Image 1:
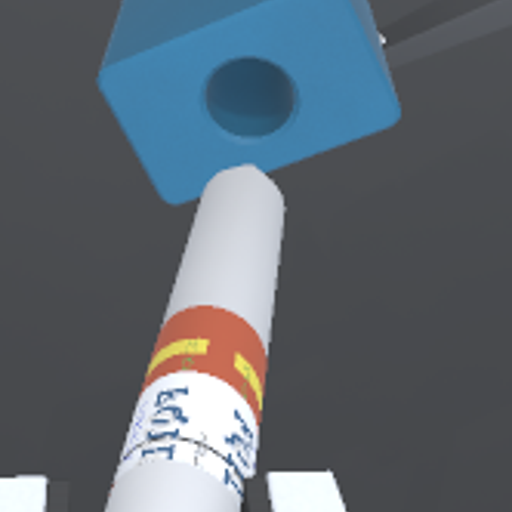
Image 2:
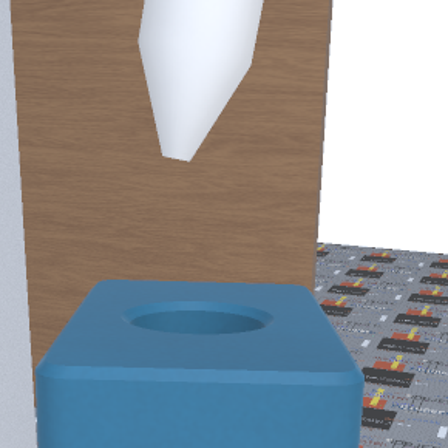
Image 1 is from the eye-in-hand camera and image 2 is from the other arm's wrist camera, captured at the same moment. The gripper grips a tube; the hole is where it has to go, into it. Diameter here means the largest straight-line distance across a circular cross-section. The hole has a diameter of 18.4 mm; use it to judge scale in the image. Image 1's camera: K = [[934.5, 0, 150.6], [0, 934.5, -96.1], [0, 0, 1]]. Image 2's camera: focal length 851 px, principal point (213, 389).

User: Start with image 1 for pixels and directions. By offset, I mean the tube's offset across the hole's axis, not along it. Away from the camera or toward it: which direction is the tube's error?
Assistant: Away from the camera.
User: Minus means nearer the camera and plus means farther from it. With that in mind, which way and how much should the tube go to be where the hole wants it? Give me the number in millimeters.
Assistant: -4 mm
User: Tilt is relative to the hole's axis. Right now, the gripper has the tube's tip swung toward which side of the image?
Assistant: Right
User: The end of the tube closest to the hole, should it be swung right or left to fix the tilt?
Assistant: It should be swung left.
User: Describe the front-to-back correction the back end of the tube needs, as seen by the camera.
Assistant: Leaning away from the camera
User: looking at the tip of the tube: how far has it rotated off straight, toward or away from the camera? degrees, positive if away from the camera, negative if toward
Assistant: +8°
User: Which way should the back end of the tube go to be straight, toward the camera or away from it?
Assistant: Away from the camera, by 8°.
